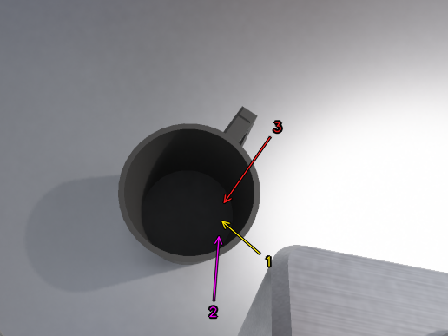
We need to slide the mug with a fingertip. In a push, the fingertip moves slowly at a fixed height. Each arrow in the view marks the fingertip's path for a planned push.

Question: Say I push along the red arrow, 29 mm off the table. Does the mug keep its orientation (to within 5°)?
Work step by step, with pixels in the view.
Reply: The push goes from (270, 137) to (224, 202).
In the view, it goes mostly down.
The center of mass is at (192, 200).
The push's line passes right of the center of mass.
Pushing down, right of the center of mass, turns it clockwise.
Answer: No.
